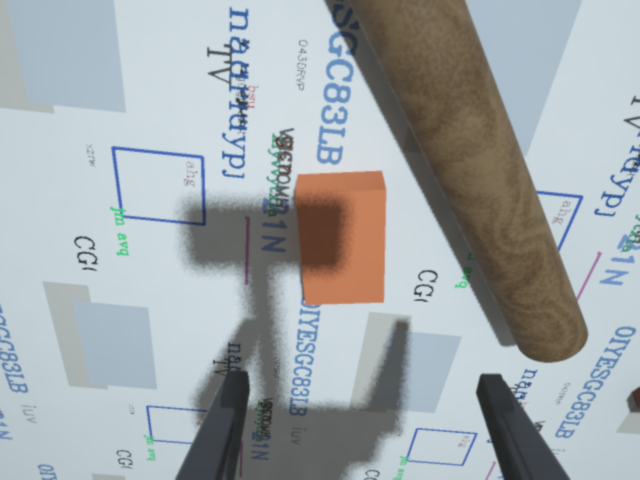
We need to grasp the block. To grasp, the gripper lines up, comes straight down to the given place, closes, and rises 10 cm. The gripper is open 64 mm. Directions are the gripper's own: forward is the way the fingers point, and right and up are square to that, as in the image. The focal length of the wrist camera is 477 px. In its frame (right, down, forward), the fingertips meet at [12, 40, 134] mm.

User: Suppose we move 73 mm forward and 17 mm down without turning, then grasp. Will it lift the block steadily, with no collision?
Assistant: Yes

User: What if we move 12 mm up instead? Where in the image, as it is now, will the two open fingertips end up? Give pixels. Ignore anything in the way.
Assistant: [245, 349] and [485, 351]
